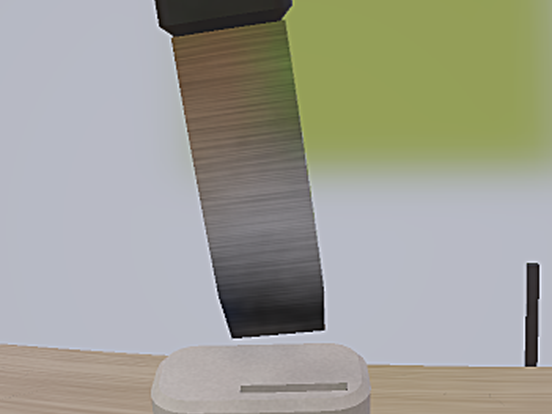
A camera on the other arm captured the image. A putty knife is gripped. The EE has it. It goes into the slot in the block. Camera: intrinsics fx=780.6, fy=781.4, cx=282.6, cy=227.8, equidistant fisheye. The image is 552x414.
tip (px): (278, 333)
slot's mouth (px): (293, 388)
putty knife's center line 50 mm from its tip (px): (229, 35)
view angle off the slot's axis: 58 deg
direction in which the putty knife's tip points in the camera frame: [0.15, 0.94, 0.31]
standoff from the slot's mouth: 10.9 mm
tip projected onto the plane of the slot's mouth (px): (280, 388)
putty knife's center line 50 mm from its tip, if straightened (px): (268, 32)
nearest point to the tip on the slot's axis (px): (292, 333)
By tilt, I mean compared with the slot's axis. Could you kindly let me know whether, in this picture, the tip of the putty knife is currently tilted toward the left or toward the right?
The tip is tilted toward the right.
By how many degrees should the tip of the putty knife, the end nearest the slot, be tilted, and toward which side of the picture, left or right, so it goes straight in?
7° to the left
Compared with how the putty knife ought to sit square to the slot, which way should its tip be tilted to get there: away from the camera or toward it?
Away from the camera
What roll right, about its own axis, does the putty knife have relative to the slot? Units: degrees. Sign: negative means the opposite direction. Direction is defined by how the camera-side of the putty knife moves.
-6
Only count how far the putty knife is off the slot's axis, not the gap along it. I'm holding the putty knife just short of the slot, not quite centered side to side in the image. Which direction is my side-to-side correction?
Rightward.
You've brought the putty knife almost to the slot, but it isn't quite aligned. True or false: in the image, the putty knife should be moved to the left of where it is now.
False
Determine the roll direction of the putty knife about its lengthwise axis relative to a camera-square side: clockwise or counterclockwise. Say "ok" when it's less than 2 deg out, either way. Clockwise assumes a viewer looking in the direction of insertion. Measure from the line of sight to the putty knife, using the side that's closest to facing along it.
clockwise
